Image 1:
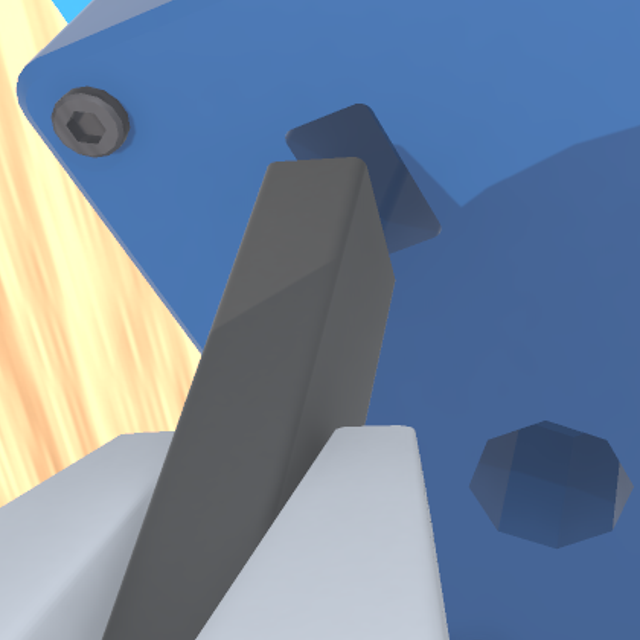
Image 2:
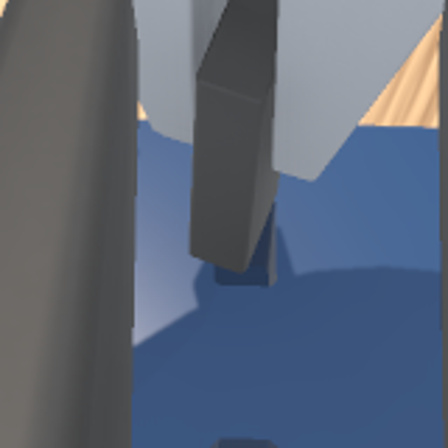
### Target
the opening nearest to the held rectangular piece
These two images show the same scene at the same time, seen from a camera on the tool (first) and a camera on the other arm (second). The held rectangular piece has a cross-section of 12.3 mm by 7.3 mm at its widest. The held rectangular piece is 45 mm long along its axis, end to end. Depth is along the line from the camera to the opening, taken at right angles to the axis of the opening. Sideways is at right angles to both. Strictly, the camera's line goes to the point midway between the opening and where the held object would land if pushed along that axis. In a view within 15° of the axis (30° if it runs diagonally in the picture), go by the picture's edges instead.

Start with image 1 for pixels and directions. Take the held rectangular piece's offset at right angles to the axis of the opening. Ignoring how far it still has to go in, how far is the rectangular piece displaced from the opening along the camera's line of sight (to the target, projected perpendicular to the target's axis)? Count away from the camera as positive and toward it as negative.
+1.5 mm
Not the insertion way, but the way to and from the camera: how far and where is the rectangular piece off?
1.5 mm too far from the camera
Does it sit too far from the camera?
Yes.
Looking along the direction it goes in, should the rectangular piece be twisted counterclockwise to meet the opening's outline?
Yes.
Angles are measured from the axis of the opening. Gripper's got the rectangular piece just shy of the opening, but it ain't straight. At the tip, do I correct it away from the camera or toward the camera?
Away
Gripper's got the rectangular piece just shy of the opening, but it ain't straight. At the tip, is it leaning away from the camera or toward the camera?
Toward
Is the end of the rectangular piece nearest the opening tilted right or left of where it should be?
left
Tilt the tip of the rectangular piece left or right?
Right
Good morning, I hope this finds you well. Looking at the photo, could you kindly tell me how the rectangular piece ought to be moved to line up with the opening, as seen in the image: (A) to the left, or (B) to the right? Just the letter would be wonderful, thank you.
B
